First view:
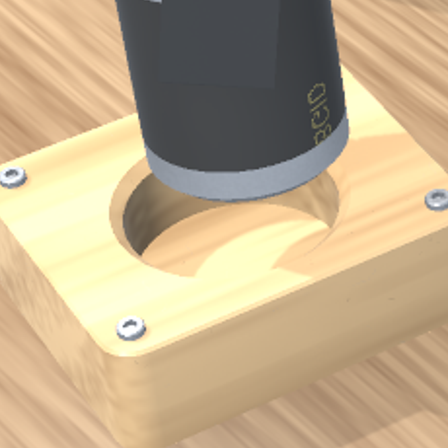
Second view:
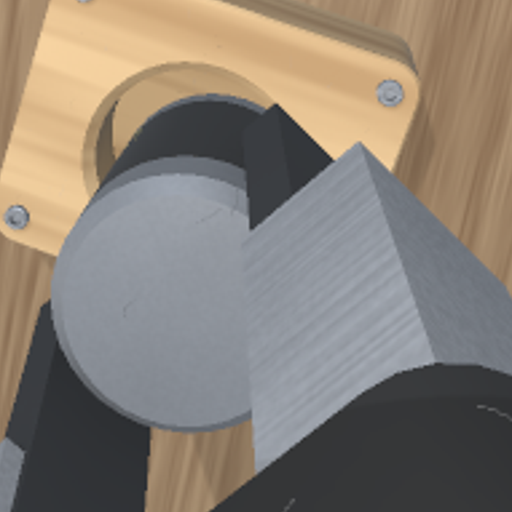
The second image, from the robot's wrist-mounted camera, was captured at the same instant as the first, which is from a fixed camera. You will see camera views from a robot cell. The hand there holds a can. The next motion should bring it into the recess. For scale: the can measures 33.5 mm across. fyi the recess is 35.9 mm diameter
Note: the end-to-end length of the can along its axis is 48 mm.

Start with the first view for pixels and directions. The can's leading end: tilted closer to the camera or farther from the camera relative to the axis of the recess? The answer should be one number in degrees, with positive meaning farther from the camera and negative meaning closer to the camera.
-5

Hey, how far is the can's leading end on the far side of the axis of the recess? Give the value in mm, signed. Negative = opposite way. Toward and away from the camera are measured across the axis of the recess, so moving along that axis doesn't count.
3

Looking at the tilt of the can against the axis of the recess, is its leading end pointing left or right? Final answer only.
Right
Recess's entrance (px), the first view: [230, 200]
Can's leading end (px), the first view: [250, 150]
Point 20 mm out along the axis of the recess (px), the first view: [216, 105]
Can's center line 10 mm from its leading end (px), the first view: [241, 100]
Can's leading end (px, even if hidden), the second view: [216, 186]
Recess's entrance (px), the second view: [190, 168]
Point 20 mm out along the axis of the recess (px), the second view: [171, 216]
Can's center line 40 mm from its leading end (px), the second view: [188, 284]
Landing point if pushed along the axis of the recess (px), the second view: [220, 171]
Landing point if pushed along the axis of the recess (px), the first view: [254, 183]

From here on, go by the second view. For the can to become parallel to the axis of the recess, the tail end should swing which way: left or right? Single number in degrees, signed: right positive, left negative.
0

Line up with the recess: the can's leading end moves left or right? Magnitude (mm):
Left, 5 mm

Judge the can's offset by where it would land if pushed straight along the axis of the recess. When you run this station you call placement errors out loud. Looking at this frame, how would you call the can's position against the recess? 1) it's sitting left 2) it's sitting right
2
